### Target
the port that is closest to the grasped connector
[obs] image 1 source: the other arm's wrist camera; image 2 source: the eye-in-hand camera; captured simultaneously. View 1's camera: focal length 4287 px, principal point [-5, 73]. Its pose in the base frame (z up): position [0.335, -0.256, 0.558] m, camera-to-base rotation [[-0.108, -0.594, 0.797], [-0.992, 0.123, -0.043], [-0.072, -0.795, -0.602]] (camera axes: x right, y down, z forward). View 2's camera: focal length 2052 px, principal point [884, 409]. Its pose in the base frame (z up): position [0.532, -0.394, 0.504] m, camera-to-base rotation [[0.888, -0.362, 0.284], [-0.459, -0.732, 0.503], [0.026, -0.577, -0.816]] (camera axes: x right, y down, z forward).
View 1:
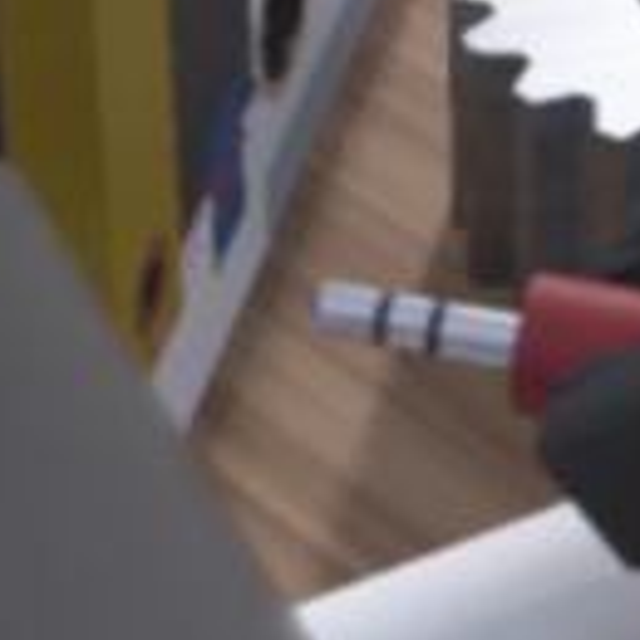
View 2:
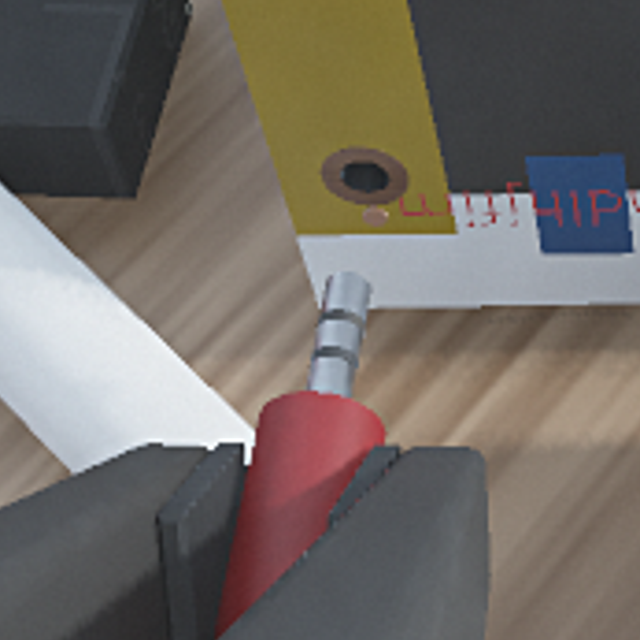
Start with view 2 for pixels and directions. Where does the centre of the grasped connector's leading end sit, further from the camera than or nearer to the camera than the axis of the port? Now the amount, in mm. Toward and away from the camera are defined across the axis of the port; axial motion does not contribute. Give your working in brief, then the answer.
View 2: tip at [349, 280], port at [365, 176]
View 1: tip at [317, 306], port at [151, 285]
Let g be the gap along the axis, d the offset away from view 2's camera, and s the offset to the right in view 2
s ≈ -0.1 mm
In view 2 it looks 8.2 mm out along the axis: 0.76 g + 0.65 d = 8.2
In view 1 it looks -0.4 mm across the axis (down is positive): 0.89 d - 0.45 s = -0.4
Solving: g = 11.2 mm, d = -0.5 mm
Answer: nearer, 0.5 mm
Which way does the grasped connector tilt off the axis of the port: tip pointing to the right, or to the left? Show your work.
Tip at [349, 280]
20 mm back along its center line: [310, 495]
If it were straight, that would be at [320, 495]
The difference has a component of 10.3 px to the left
At about 14.17 px/mm, that's 10.3 / 14.17 = 0.7 mm
Its tail end leans asin(0.7 / 20) = 2° that way, so its tip points to the right
Answer: right
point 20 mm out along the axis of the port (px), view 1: [449, 333]
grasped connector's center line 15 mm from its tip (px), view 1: [543, 347]
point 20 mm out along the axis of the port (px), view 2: [338, 374]
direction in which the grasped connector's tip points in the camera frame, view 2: [-0.01, -0.82, 0.58]
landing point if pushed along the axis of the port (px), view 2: [364, 172]
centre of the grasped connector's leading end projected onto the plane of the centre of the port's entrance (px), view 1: [150, 279]
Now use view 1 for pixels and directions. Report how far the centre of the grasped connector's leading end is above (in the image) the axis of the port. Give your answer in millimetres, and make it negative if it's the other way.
0.4
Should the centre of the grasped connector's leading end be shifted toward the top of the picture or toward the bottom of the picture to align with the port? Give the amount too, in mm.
down, 0.4 mm
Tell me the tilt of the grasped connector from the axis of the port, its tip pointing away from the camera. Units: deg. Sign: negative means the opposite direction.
2
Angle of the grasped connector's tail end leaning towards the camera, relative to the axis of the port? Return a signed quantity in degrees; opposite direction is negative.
2
